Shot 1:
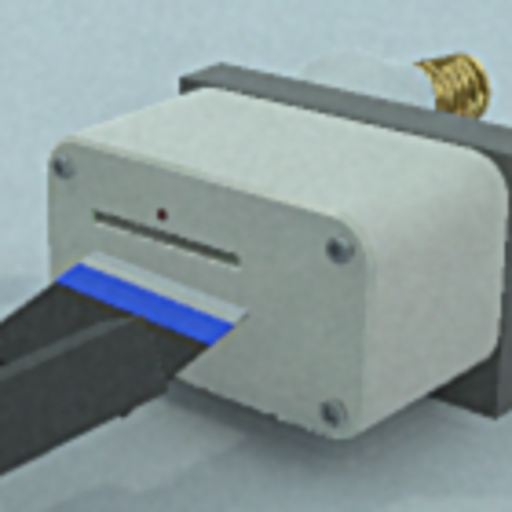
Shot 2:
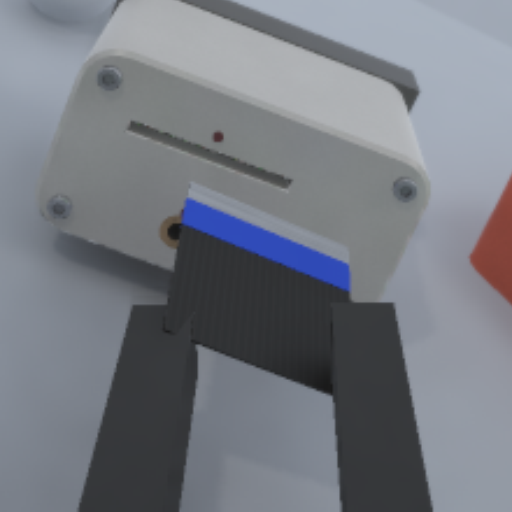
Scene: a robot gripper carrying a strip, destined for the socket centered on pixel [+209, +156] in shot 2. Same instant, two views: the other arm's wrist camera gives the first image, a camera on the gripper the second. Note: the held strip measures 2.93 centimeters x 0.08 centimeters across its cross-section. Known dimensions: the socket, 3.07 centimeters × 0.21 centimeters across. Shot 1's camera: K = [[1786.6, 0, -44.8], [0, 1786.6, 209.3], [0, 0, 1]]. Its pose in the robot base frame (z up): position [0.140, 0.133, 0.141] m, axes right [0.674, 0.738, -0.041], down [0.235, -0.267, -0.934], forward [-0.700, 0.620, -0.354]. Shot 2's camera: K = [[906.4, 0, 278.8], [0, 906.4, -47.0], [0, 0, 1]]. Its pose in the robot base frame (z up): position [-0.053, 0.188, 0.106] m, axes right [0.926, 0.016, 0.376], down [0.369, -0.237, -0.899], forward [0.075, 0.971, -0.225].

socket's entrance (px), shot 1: x=162, y=238
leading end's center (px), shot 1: x=169, y=281
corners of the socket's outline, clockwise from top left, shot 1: x=93, y=210, x=237, y=256, x=237, y=268, x=93, y=221
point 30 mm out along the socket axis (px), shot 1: x=32, y=293
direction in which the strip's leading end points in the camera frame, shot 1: [0.68, -0.45, 0.59]
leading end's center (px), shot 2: x=269, y=216
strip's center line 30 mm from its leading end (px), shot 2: x=261, y=366
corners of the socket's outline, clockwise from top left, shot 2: x=130, y=120, x=291, y=181, x=287, y=190, x=126, y=130
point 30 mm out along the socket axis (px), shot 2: x=193, y=250
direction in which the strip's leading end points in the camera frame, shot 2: [0.03, -0.42, 0.91]
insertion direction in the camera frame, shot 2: [0.01, -0.24, 0.97]
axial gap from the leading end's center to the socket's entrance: 12.1 mm
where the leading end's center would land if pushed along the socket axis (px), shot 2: x=270, y=181
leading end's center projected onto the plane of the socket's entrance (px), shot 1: x=220, y=259
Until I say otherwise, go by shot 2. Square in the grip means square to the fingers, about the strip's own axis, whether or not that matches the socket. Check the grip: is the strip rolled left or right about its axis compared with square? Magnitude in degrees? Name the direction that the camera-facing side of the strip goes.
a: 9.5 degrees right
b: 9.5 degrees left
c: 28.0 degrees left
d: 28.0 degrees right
d
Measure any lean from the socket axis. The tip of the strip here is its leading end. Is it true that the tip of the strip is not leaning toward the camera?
No
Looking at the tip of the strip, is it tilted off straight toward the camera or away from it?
Toward
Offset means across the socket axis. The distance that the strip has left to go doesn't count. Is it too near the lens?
No
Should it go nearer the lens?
Yes
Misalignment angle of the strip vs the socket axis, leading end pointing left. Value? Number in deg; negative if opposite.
-0.1
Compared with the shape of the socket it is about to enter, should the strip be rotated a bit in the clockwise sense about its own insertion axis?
No
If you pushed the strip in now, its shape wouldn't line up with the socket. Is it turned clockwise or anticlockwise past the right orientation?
It's turned clockwise past it.
